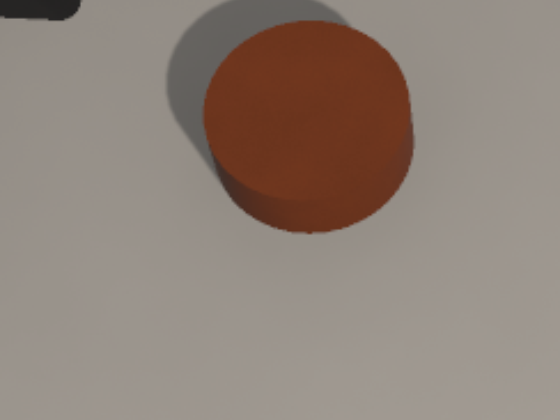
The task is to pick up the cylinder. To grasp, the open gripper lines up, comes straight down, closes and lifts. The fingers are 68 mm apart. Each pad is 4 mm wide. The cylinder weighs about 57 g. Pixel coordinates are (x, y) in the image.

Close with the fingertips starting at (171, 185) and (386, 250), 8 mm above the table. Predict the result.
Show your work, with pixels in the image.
Way in: clear.
The fingers overlap it by 14 mm from their tips.
They only catch its edge, so the first finger pushes it aside.
Answer: A finger catches its edge, and pushes it aside.
